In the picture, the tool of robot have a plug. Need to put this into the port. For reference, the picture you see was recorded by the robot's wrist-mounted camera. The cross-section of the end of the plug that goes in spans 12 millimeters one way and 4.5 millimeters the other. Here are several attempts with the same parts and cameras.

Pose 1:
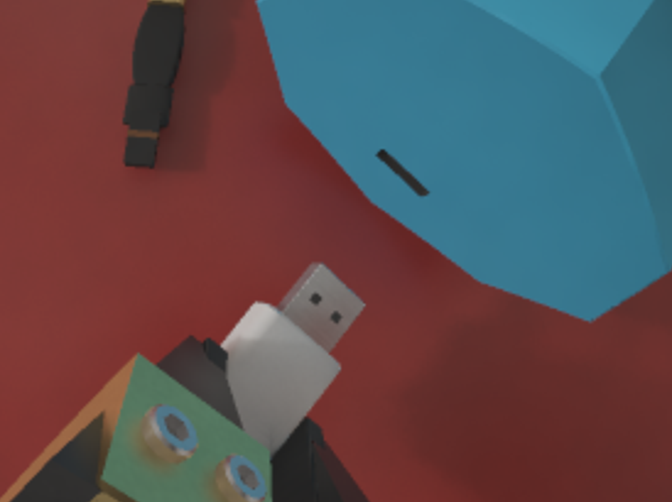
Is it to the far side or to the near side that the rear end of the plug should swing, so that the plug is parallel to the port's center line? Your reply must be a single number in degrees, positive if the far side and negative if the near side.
+3
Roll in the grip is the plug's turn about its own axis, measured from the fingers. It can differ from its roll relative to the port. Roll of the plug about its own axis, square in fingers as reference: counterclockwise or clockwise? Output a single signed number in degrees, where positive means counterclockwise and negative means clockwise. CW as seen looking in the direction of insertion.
+3
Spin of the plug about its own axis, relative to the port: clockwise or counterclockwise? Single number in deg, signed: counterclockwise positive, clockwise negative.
-12
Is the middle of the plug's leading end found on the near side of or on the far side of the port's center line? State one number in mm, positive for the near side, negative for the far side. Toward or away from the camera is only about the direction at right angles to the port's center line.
+0.3

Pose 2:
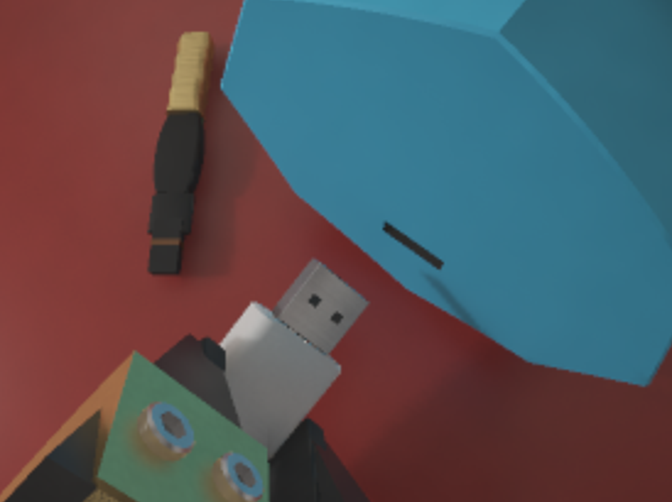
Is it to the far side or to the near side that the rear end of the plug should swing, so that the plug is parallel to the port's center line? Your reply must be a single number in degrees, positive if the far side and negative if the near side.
-9
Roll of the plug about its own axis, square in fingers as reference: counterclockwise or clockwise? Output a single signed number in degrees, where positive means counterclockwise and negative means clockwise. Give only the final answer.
-1
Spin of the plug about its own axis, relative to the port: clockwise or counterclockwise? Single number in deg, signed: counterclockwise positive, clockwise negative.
-35
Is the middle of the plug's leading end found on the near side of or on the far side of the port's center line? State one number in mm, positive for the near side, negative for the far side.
-2.2

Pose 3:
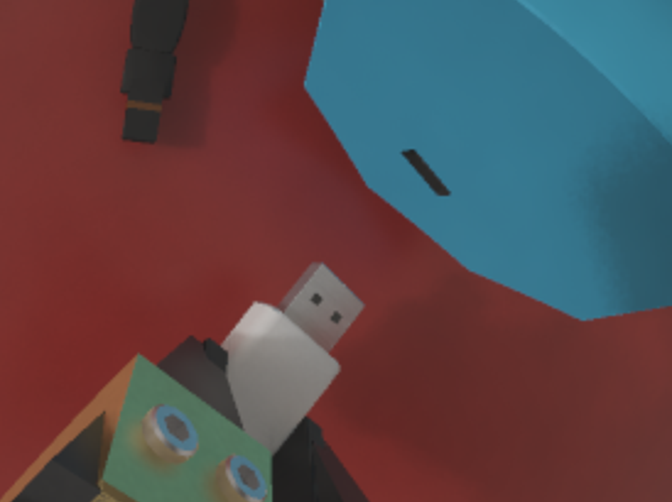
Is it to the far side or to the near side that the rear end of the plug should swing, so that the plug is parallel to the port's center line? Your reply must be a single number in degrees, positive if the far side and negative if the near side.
0
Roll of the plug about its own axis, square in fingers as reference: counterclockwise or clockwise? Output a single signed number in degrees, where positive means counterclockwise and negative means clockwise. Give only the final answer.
0
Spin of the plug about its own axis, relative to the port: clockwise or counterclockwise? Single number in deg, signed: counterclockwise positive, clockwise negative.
0
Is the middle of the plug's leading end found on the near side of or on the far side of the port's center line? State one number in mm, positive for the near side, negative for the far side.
0.0

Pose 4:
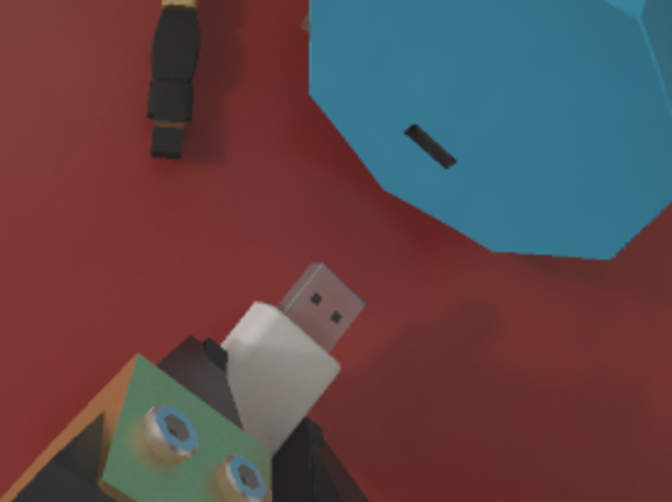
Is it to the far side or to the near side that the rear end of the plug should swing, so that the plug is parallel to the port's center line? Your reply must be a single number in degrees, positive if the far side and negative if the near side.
-9
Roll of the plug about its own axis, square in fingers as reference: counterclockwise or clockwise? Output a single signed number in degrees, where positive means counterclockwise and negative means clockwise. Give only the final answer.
+1
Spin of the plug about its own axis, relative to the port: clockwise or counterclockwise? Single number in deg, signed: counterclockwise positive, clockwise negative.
-12
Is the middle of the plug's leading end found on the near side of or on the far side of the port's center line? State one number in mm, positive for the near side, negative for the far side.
+0.1

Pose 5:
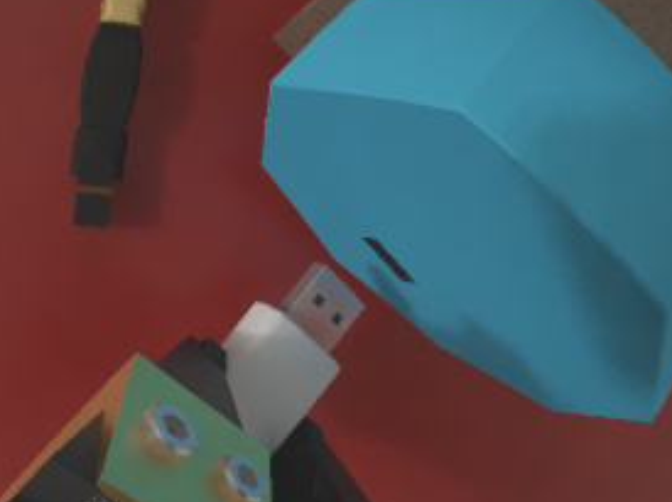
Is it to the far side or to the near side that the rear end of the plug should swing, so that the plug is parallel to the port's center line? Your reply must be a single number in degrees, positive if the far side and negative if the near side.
0
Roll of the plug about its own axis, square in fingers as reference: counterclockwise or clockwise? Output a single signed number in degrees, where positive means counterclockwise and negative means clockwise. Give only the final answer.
-6
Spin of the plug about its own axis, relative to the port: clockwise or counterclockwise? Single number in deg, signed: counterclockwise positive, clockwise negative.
-6
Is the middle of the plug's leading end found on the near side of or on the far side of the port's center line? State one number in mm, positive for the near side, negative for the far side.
-0.5

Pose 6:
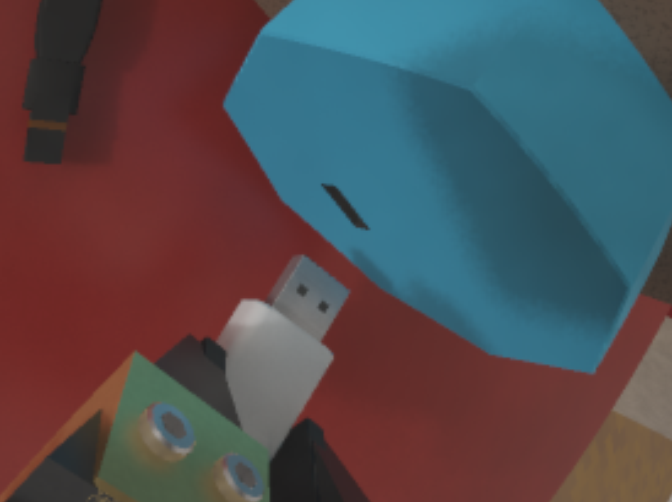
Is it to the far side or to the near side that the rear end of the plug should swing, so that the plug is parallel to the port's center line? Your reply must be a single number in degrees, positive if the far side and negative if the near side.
+3
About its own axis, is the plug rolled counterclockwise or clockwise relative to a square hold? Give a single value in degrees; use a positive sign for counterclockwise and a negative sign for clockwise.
0
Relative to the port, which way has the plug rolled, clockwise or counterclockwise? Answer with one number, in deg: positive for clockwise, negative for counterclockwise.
-13
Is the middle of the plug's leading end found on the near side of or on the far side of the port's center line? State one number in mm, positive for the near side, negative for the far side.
-0.9

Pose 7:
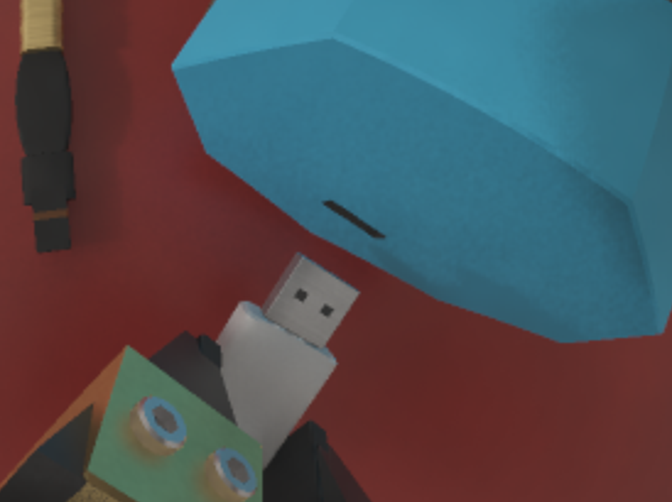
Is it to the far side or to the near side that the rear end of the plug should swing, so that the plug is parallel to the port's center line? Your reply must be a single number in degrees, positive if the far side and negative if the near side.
-13
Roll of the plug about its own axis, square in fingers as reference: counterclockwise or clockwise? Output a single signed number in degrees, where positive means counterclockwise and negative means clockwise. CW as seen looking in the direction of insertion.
+2
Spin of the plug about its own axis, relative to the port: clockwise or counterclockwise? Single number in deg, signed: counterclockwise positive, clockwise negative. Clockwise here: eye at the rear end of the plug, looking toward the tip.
0
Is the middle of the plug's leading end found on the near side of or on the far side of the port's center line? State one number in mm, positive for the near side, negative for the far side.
+3.0

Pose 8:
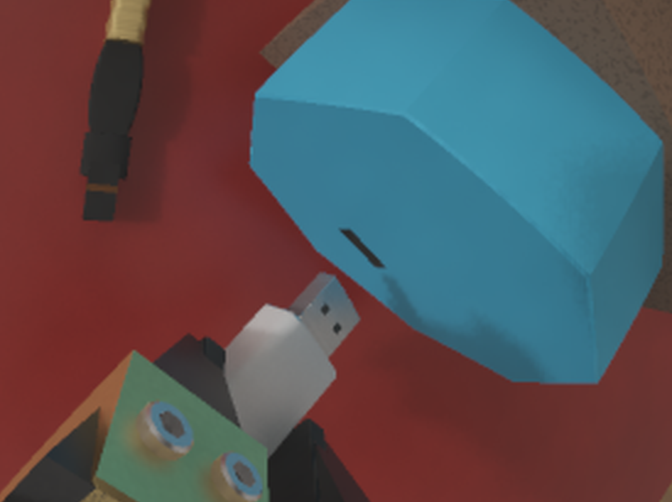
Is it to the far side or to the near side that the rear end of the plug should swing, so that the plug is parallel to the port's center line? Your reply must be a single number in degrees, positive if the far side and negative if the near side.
+10
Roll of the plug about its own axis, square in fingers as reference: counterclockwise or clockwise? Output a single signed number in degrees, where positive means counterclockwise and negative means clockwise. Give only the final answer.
-15
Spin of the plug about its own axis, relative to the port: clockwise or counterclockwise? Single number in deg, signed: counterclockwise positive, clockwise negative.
-15
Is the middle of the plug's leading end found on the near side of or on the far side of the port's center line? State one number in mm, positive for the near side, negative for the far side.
+6.8
